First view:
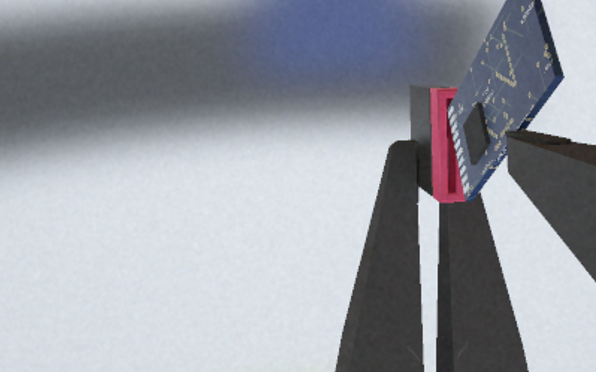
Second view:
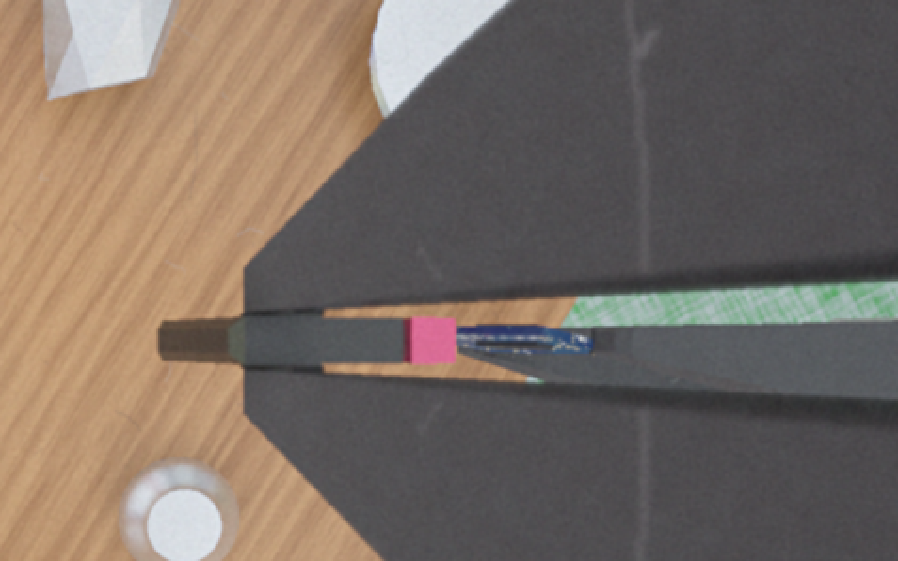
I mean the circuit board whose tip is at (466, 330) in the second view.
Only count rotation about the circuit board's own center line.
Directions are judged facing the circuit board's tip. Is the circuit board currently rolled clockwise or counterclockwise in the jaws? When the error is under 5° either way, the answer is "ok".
ok
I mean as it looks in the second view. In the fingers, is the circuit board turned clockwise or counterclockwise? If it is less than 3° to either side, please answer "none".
none
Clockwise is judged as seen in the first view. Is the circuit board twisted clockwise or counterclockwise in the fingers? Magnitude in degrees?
Clockwise, 1°
